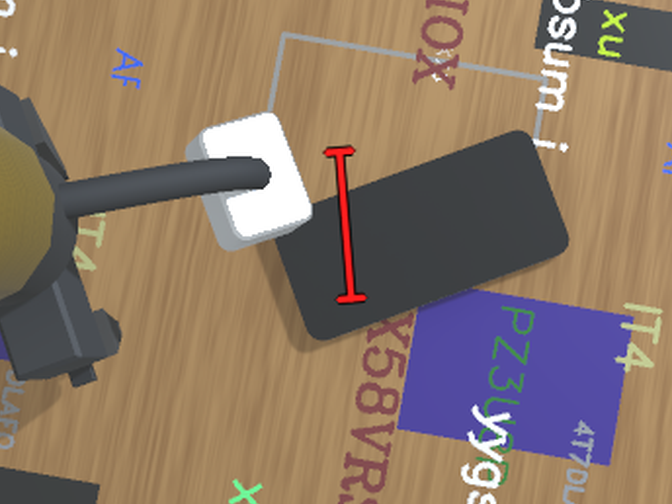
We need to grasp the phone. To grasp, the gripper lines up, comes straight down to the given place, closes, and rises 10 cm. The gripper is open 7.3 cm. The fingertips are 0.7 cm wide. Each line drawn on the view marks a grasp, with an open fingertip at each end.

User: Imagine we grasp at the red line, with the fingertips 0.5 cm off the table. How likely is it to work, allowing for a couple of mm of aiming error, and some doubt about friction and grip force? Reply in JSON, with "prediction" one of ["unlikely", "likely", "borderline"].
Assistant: {"prediction": "unlikely"}
